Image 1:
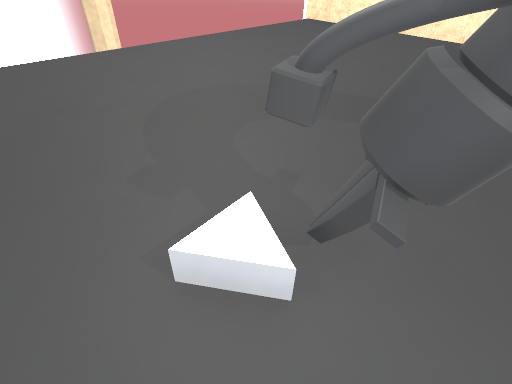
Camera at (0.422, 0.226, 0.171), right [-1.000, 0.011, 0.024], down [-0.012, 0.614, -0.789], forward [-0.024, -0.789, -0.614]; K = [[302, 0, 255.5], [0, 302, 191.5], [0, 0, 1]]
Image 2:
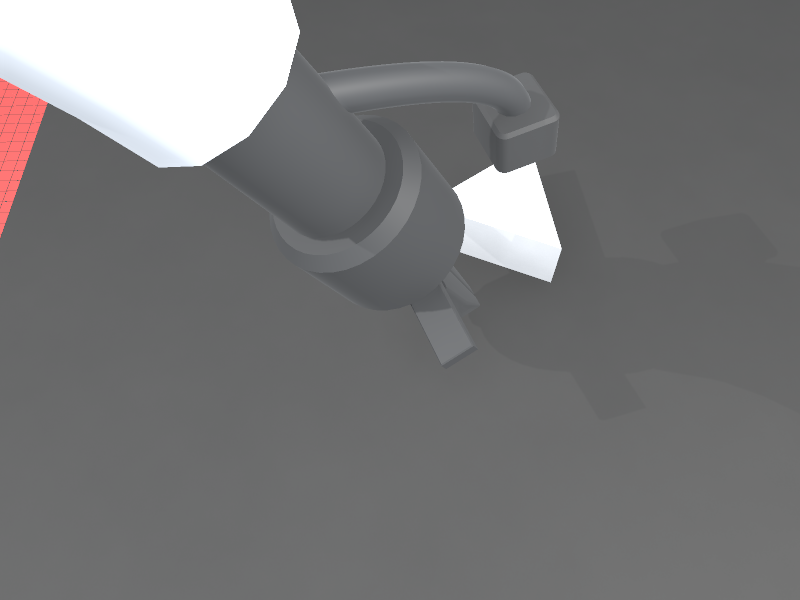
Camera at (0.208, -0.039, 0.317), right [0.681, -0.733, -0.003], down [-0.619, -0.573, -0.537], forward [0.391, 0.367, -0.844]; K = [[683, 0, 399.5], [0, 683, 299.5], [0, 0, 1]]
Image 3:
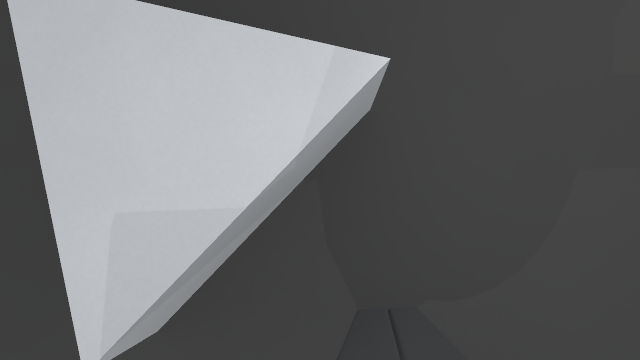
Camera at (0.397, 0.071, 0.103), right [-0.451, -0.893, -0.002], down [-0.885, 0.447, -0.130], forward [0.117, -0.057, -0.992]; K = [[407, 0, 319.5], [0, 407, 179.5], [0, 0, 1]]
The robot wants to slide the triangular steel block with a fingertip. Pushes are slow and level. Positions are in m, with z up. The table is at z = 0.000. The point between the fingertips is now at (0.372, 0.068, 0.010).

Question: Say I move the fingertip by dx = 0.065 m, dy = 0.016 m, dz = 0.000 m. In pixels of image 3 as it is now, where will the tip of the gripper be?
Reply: (196, 105)

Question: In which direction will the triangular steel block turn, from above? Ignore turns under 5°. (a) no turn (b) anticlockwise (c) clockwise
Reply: b
